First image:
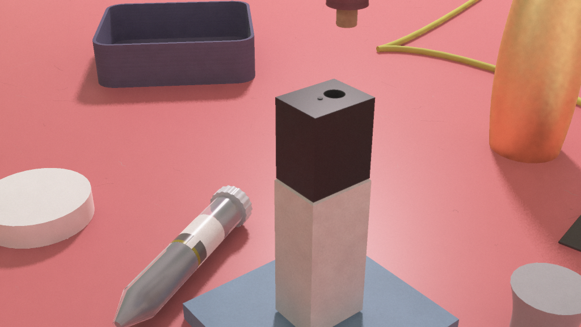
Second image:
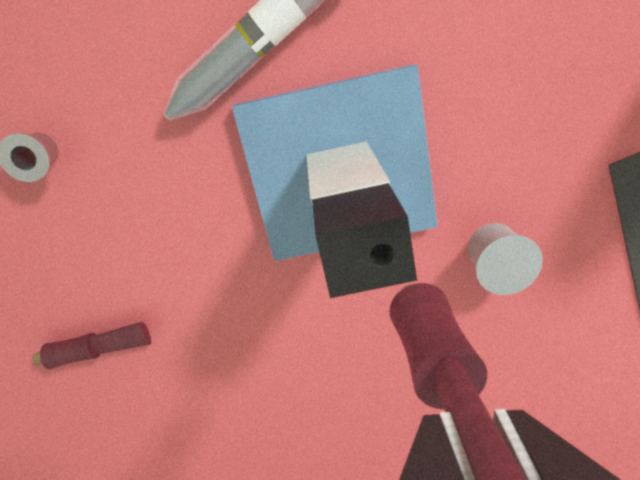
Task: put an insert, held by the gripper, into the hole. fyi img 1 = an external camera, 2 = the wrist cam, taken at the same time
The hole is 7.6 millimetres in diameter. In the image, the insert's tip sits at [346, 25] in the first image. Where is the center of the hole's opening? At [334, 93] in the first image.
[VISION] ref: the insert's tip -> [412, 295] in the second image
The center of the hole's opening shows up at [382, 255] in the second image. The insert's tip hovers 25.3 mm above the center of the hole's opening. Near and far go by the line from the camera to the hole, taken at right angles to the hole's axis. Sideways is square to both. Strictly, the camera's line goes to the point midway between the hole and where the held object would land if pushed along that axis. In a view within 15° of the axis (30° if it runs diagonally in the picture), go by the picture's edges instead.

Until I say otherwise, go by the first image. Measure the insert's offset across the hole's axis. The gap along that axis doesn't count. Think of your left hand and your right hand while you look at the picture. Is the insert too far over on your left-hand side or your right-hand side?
It's too far over on the right-hand side.
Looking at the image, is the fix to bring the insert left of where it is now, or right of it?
The fix is to bring it left.
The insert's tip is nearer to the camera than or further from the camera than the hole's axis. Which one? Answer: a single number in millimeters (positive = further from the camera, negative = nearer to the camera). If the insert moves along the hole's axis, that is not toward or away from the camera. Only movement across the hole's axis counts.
2.3
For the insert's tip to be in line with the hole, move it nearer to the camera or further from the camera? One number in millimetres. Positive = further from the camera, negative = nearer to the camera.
-2.3
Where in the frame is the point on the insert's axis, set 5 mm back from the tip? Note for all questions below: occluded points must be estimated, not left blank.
[347, 10]
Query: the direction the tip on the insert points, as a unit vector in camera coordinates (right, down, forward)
[0.00, 0.88, 0.48]
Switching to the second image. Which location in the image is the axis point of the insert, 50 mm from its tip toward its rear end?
[476, 437]
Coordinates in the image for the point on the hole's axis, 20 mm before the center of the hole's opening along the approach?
[393, 286]
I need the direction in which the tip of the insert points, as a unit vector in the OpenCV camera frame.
[-0.05, -0.38, 0.92]
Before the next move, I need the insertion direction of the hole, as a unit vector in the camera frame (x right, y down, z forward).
[-0.04, -0.40, 0.92]
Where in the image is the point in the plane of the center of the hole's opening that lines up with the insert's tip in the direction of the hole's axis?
[395, 254]
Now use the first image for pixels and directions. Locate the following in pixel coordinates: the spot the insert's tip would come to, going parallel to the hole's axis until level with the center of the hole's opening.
[343, 91]
